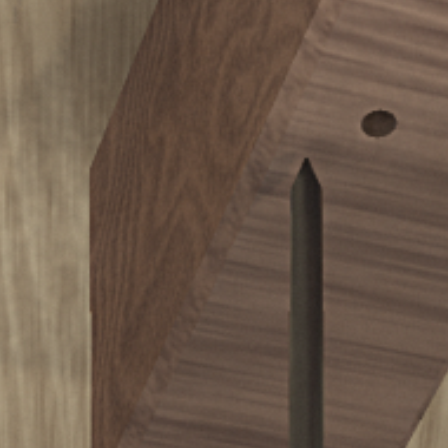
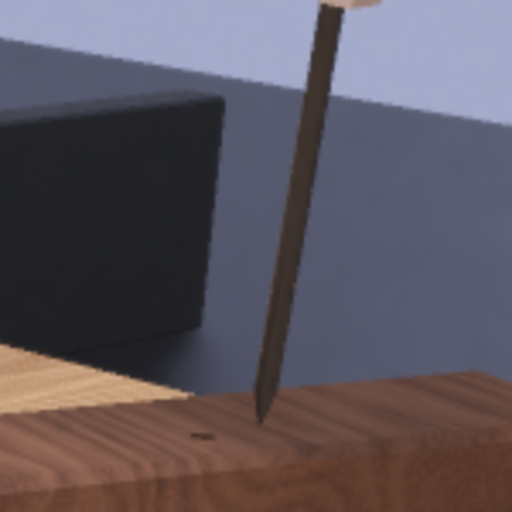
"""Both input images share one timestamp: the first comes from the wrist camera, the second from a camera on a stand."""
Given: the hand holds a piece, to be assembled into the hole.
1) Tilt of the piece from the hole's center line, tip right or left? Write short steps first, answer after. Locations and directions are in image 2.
Tip at [259, 425]
30 mm back along its center line: [316, 95]
If it were straight, that would be at [299, 90]
The difference has a component of 17.9 px right
At about 11.23 px/mm, that's 17.9 / 11.23 = 1.6 mm
Its tail end leans asin(1.6 / 30) = 3° that way, so its tip points left
So: left
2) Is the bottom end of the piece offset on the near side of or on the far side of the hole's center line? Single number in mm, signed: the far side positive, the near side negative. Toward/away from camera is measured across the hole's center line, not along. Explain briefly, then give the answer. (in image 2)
Image 2: tip at [259, 425], hole at [203, 436]
Image 1: tip at [306, 159], hole at [378, 123]
Let g be the gap along the axis, d the offset away from image 2's camera, and s the offset to the right in image 2
s ≈ 5.2 mm
In image 2 it looks 1.4 mm out along the axis: 0.97 g + 0.24 d = 1.4
In image 1 it looks 1.7 mm out along the axis: 0.67 g + 0.67 d + 0.32 s = 1.7
Solving: g = 1.9 mm, d = -1.8 mm
So: -1.8
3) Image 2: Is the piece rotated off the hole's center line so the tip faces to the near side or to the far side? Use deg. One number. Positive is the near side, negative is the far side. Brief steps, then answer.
If it were straight, the piece would be seen about 77° from end-on
It's seen about 73° from end-on
Its tail end leans 77 - 73 = 4° to the near side, so its tip points to the far side
So: -4
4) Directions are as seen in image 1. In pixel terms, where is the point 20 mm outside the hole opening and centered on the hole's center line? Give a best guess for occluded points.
[411, 329]
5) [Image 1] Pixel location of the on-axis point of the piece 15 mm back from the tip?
[306, 310]
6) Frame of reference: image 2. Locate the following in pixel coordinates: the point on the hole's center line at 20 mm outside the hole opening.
[227, 220]
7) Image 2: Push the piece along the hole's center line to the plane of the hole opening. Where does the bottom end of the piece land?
[257, 445]
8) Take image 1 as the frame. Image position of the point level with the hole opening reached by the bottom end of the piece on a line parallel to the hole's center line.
[304, 141]
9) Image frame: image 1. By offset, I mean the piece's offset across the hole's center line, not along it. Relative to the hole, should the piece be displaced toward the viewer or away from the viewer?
Toward the viewer
